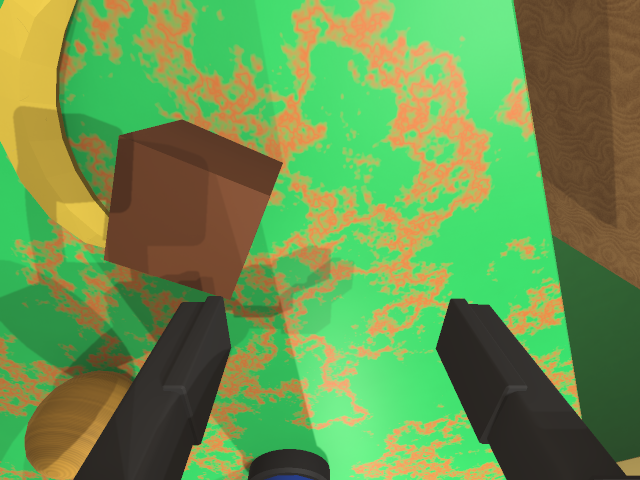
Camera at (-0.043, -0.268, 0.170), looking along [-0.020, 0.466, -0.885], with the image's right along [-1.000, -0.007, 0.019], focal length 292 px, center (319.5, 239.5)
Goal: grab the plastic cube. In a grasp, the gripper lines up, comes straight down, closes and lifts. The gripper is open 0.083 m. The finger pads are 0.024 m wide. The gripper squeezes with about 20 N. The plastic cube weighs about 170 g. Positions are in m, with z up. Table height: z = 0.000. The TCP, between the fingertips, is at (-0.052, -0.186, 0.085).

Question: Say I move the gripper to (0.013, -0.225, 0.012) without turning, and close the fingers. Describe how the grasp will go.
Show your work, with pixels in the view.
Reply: Open fingertips: (131, 171) and (286, 175)
Their height above the table: 0.012 m
Way in: clear.
The fingers overlap it by 0.045 m from their tips.
Width at the pads: 0.067 m
Once gripped, the pads press on it about 10° from head-on.
Weight: about 170 g
Center of mass: (204, 205), 0.014 m horizontally from the middle of where it's gripped
The pads can hold that.
Answer: It's held firmly, and lifts cleanly.

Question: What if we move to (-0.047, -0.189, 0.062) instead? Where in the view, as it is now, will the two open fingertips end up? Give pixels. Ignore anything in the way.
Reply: (230, 280) and (414, 282)

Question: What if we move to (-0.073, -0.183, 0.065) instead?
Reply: (287, 295) and (469, 297)
